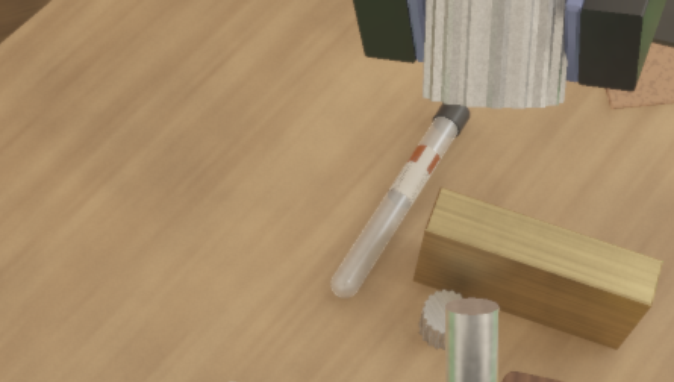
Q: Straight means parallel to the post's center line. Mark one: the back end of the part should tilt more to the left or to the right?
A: left

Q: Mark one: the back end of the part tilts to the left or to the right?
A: right

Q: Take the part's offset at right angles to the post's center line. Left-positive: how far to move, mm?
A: 2.1 mm

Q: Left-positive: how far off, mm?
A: -2.1 mm
